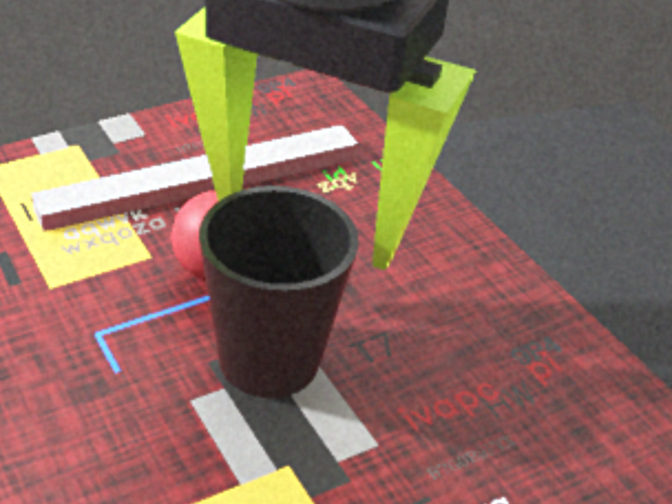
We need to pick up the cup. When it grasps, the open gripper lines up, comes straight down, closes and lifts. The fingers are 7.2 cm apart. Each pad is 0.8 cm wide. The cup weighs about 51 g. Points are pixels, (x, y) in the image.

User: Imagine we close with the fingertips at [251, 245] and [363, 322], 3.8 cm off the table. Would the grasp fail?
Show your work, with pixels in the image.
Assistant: Way in: clear.
The fingers overlap it by 4.2 cm from their tips.
Width at the pads: 6.3 cm
Once gripped, the pads press on it about 20° from head-on.
Weight: about 51 g
Center of mass: [273, 304], 2.2 cm horizontally from the middle of where it's gripped
The pads can hold that.
Answer: No.
